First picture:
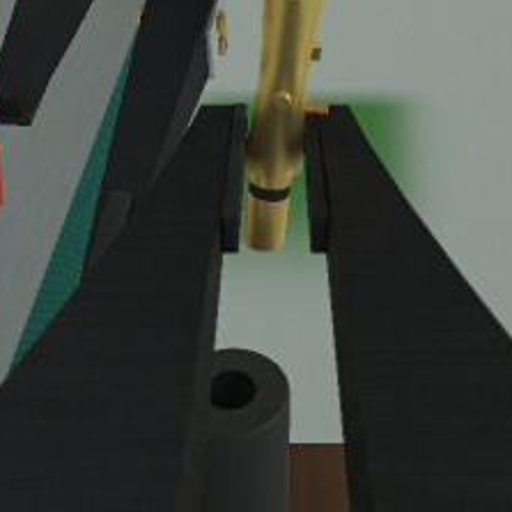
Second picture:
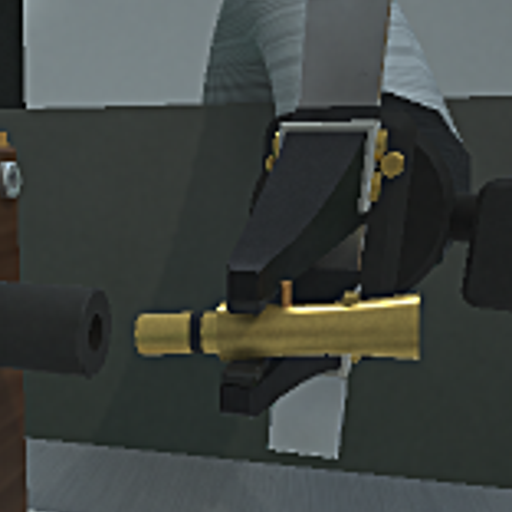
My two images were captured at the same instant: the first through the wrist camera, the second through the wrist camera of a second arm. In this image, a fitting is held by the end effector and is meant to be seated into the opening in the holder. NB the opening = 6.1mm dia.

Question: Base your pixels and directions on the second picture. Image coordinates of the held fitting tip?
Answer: x=141, y=334

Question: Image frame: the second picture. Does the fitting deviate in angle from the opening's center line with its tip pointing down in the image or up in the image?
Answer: down

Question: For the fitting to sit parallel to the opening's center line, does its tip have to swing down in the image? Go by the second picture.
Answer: no

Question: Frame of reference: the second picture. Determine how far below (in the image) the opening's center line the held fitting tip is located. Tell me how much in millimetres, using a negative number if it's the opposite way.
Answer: -0.4

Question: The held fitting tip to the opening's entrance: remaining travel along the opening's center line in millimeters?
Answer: 11.3 mm

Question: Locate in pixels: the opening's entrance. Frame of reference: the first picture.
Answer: x=230, y=388

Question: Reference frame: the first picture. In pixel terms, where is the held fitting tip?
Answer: x=262, y=239

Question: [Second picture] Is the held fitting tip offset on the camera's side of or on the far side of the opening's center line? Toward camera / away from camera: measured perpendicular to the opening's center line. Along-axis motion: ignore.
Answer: camera's side

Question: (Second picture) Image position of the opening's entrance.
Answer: x=96, y=333

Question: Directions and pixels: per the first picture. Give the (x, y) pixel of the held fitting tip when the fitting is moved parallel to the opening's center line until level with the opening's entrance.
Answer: x=263, y=315

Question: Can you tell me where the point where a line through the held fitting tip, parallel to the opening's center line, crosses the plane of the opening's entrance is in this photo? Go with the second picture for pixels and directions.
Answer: x=64, y=327

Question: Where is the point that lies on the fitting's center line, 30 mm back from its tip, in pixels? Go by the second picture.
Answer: x=384, y=327

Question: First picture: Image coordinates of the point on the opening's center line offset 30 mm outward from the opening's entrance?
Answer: x=226, y=154

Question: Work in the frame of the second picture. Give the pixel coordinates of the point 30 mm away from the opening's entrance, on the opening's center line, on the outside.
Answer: x=295, y=351

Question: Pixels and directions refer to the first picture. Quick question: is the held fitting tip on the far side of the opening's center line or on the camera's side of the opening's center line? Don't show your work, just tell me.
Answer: far side

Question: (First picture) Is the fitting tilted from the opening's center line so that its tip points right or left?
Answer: left
